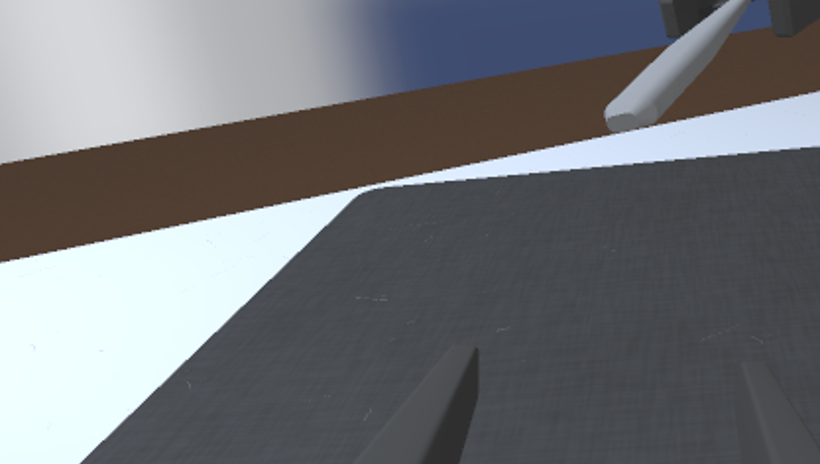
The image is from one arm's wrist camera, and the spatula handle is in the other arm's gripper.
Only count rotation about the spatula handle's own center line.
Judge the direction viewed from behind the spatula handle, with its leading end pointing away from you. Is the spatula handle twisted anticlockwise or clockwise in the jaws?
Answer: clockwise
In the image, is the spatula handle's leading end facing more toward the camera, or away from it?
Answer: toward
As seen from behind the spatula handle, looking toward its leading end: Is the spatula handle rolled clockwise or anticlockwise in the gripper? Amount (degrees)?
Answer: clockwise, 15°
